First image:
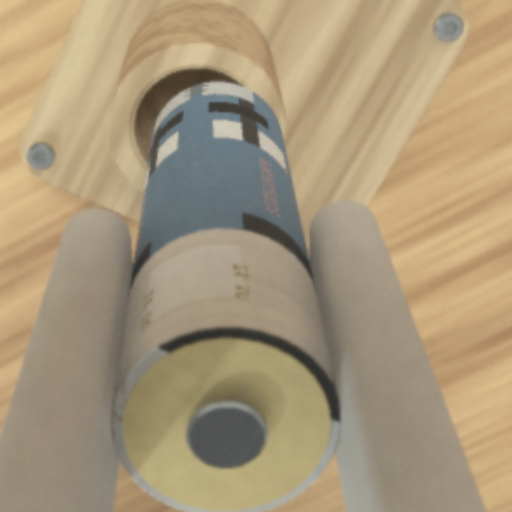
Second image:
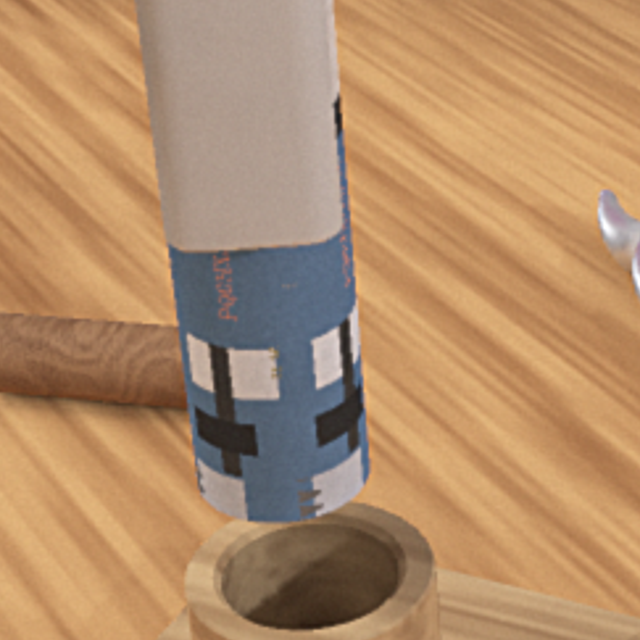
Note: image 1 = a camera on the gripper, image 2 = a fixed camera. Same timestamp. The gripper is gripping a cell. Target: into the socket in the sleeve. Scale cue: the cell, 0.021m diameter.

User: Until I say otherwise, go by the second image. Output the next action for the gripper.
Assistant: Move the cell 0.2 cm right and 0.3 cm towards the camera. Then guide it straight in.
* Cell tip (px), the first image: (217, 143)
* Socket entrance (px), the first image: (197, 130)
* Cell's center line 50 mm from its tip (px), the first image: (222, 310)
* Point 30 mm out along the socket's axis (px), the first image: (195, 205)
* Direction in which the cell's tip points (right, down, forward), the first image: [-0.03, -0.35, 0.94]
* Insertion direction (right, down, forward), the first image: [-0.03, -0.35, 0.94]
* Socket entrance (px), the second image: (309, 569)
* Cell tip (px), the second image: (283, 475)
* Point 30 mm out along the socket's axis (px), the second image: (289, 361)
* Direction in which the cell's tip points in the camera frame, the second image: [0.07, 0.86, 0.51]
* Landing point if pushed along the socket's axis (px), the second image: (292, 554)
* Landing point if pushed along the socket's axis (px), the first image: (216, 117)
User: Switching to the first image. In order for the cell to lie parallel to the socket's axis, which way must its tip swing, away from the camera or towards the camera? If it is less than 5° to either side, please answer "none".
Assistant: none
